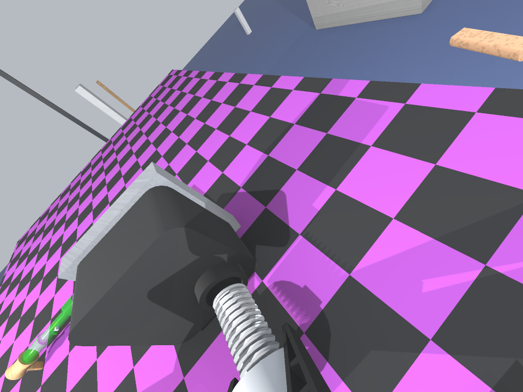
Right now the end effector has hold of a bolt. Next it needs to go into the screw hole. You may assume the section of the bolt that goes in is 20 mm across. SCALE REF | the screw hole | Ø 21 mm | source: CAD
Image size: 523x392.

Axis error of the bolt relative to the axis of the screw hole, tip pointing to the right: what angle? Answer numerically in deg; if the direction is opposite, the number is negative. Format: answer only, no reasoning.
1.1
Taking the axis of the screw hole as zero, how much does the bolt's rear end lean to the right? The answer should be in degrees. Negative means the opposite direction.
-1.1
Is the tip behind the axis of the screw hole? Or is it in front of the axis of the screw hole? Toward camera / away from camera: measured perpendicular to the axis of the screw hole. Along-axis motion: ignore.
behind
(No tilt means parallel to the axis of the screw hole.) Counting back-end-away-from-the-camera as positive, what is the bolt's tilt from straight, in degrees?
-2.0 degrees
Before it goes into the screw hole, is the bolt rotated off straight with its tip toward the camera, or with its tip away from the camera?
It's rotated with its tip away from the camera.
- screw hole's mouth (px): (225, 292)
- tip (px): (230, 296)
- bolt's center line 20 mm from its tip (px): (247, 331)
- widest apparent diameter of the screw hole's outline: 43 px
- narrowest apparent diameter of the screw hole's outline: 22 px
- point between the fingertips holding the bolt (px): (263, 356)
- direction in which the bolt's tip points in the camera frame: [-0.49, -0.46, 0.74]
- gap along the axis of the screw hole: 3 mm
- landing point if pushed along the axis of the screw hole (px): (228, 292)
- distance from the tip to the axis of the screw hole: 3 mm
